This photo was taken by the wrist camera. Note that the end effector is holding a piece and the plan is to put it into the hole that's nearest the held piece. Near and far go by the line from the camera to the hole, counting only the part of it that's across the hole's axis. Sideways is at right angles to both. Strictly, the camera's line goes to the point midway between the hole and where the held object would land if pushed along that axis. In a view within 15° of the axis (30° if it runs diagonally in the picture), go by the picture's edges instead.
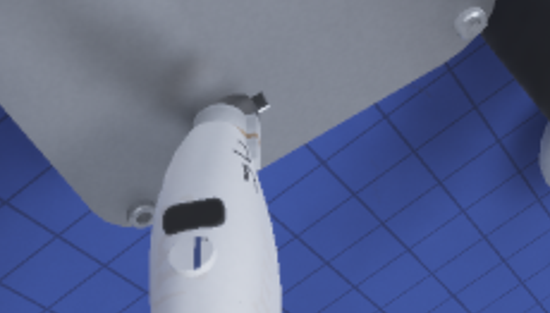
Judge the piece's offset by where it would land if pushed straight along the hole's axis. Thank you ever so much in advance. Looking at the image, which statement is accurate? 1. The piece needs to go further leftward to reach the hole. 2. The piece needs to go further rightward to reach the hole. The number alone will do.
2
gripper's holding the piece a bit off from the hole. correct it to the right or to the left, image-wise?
to the right
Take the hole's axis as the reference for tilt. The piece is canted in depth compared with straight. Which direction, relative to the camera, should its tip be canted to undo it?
Toward the camera
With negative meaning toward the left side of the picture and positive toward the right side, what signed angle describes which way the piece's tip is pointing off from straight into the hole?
+19°
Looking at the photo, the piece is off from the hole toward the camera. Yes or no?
Yes
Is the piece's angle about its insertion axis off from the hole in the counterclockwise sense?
No.
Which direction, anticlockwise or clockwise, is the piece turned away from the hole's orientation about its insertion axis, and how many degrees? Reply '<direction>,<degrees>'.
clockwise,8
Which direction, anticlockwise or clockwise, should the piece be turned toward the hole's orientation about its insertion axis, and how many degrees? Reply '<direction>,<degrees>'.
anticlockwise,8
